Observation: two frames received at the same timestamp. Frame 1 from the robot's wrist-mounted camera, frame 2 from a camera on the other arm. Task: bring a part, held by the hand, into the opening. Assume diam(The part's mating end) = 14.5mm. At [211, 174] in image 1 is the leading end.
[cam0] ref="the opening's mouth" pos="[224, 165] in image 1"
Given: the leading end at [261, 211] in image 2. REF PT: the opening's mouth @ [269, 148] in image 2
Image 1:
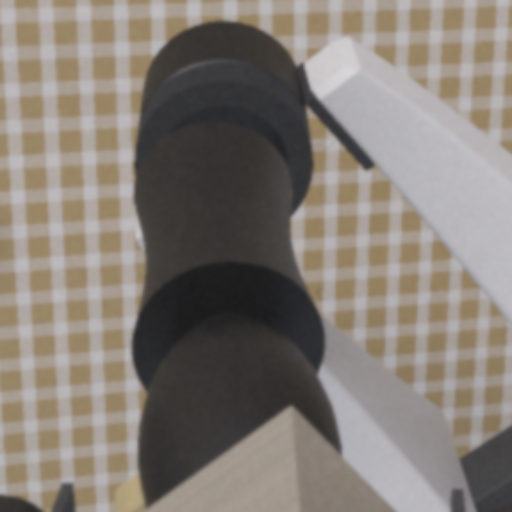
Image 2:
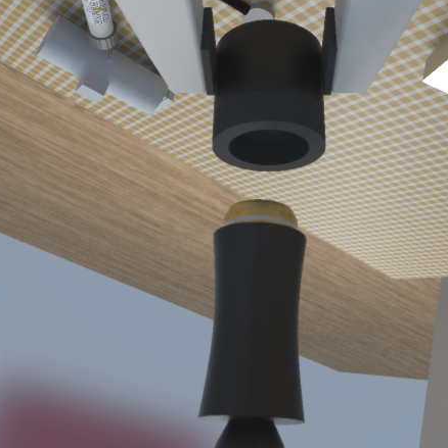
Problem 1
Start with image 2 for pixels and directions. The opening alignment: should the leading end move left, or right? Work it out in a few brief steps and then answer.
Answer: Leading end at [261, 211], opening at [269, 148]
Gap along the axis ≈ 11.9 mm
Pushed straight in, it lands at [261, 157]
Its miss has a component of 7.6 px left
Scale that way ≈ 4.92 px/mm
Offset = 7.6 / 4.92 = 1.5 mm
So: right
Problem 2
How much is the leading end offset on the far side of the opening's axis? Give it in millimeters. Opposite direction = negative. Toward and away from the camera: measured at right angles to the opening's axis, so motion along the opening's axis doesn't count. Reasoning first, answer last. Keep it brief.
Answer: Image 2: leading end at [261, 211], opening at [269, 148]
Image 1: leading end at [211, 174], opening at [224, 165]
Let g be the gap along the axis, d the offset away from image 2's camera, and s the offset to the right in image 2
s ≈ -1.5 mm
In image 2 it looks 12.6 mm out along the axis: 0.9 g + 0.44 d = 12.6
In image 1 it looks 1.0 mm out along the axis: 0.42 g - 0.71 d + 0.57 s = 1.0
Solving: g = 11.9 mm, d = 4.4 mm
So: 4.4
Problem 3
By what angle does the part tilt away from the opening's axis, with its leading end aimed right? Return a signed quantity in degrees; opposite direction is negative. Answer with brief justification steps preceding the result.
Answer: Leading end at [261, 211]
30 mm back along its center line: [253, 370]
If it were straight, that would be at [260, 371]
The difference has a component of 6.4 px left
At about 5.68 px/mm, that's 6.4 / 5.68 = 1.1 mm
Its rear end leans asin(1.1 / 30) = 2° that way, so its leading end points right
So: 2
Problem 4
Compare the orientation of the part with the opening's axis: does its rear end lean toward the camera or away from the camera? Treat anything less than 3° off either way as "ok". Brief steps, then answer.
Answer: Leading end at [261, 211]
30 mm back along its center line: [253, 370]
If it were straight, that would be at [260, 371]
The difference has a component of 0.6 px toward the camera
At about 0.68 px/mm, that's 0.6 / 0.68 = 0.9 mm
Its rear end leans asin(0.9 / 30) = 2° that way, so its leading end points away from the camera
So: ok
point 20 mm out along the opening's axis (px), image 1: [224, 239]
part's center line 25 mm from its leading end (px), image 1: [221, 278]
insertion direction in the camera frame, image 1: [-0.03, -0.46, 0.89]
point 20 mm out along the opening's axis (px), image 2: [269, 244]
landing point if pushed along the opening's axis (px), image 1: [211, 134]
